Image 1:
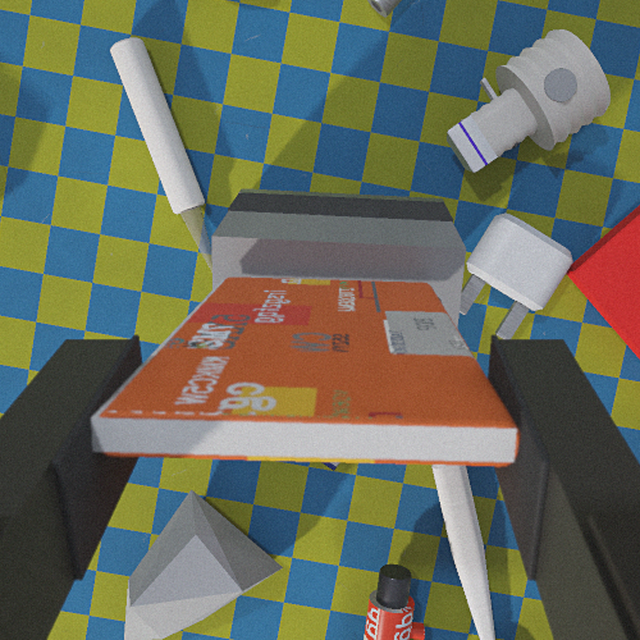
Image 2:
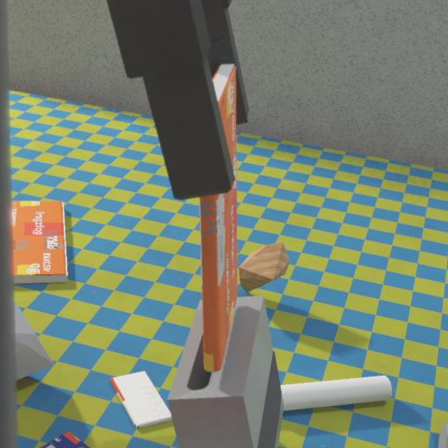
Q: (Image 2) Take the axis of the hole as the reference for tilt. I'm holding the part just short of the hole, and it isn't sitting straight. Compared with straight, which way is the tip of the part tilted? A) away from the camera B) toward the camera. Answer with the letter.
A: A
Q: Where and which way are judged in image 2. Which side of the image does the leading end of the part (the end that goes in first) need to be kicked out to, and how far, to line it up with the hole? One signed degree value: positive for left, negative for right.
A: -9°
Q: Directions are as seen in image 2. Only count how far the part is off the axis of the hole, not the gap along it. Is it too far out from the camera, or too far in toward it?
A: Too far out from the camera, 1.5 mm.
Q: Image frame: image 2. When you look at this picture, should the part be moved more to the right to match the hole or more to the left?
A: left
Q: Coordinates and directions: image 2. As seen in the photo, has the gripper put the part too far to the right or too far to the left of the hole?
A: It has put it too far to the right.
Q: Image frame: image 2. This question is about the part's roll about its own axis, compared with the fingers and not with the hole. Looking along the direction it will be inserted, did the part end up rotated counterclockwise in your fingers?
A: No
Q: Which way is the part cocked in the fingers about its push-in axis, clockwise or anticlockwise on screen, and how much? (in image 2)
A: clockwise, 2°
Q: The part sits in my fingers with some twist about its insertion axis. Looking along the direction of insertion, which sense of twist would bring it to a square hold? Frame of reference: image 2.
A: Counterclockwise
